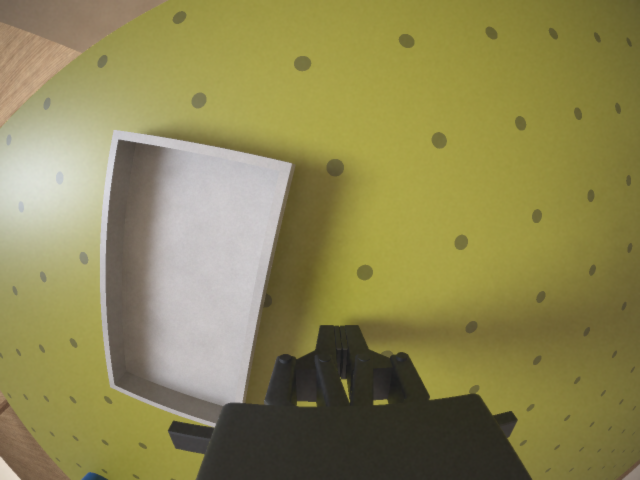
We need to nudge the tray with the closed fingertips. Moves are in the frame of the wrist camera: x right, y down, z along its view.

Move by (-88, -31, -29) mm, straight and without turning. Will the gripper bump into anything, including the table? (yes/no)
yes
